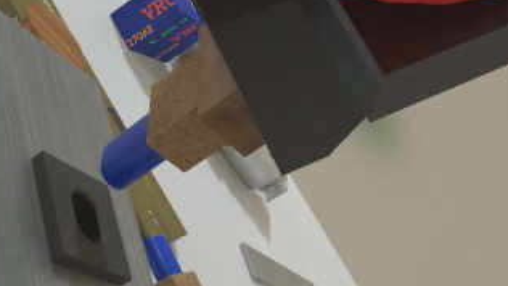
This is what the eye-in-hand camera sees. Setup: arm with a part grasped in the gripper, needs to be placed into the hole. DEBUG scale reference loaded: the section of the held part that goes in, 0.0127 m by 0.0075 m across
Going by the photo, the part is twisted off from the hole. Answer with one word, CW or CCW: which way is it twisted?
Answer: CW

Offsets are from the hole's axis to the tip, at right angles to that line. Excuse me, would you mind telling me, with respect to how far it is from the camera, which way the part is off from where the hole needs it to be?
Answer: Too far from the camera

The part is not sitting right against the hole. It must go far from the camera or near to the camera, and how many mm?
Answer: Near to the camera, by 4 mm.

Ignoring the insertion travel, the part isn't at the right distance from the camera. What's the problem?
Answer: It's too far from the camera.

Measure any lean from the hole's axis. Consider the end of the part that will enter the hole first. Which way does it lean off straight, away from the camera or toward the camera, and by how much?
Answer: Away from the camera, 9°

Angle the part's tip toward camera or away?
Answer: toward

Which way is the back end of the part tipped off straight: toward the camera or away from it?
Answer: The back end is tipped toward the camera.

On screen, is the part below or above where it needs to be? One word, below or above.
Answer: above

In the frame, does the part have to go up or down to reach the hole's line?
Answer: It has to go down in the frame.

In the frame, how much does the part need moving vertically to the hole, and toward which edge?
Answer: 6 mm, toward the bottom edge

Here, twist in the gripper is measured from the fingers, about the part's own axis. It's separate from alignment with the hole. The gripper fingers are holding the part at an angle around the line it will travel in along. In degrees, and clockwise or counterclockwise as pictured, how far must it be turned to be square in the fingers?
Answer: 30 degrees, counterclockwise

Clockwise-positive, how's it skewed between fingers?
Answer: +30°

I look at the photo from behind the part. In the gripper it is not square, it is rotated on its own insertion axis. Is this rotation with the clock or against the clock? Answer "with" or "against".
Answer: with
